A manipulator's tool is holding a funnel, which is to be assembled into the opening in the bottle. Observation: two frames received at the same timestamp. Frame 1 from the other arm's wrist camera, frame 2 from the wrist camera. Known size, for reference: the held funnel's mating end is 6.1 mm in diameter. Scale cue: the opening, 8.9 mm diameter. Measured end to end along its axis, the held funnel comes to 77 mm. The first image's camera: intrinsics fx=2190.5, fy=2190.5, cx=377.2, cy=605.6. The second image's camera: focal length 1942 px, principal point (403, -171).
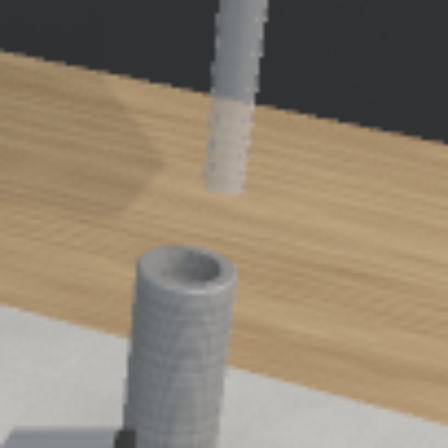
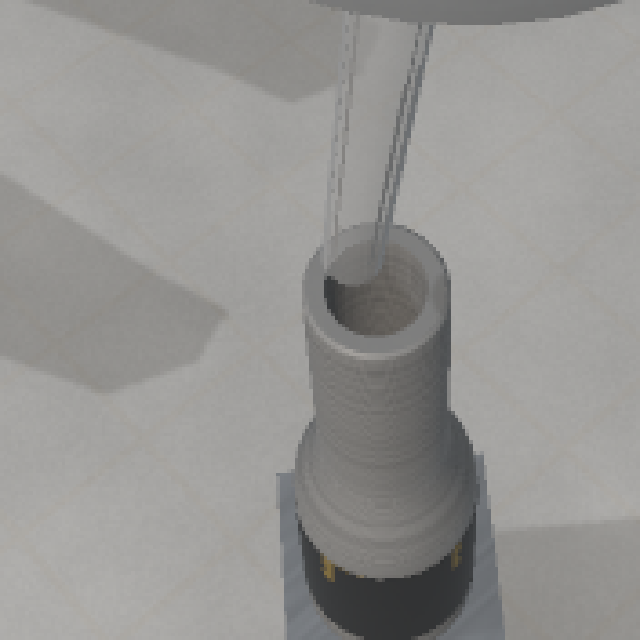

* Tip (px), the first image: (223, 187)
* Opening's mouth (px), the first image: (187, 266)
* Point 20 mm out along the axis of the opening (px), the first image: (202, 117)
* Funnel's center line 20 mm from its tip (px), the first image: (240, 25)
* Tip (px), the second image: (352, 256)
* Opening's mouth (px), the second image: (376, 287)
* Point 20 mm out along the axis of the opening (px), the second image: (370, 166)
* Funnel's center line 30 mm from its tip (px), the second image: (382, 60)
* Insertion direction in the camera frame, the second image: [0.01, 0.64, 0.77]
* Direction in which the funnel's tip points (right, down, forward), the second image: [-0.09, 0.61, 0.79]
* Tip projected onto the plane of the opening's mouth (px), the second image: (356, 320)
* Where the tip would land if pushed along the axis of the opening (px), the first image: (214, 271)
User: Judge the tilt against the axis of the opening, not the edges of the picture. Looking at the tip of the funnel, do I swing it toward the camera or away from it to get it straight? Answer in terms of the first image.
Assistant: Away
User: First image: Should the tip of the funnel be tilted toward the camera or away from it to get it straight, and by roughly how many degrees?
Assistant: Away from the camera, 6°
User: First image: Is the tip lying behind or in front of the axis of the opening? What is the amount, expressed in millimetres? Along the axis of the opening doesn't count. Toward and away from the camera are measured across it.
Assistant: In front, 0.3 mm
